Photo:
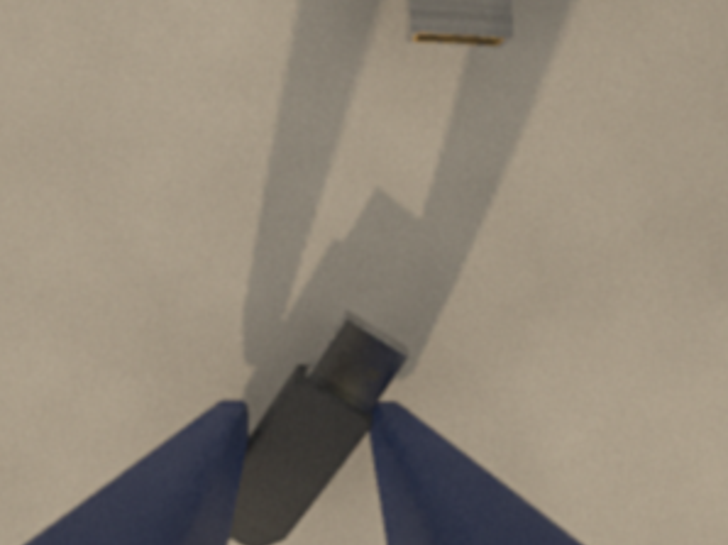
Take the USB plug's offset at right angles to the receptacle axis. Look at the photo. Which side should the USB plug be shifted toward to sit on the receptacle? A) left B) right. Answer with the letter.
B

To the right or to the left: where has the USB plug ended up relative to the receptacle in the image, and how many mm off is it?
To the left, 11.8 mm

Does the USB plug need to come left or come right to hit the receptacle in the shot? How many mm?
Right, 11.8 mm

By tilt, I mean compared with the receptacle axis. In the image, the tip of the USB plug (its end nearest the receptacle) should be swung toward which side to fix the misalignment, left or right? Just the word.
left

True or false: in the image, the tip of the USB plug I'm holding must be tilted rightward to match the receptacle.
False

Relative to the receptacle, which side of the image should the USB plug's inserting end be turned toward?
Left
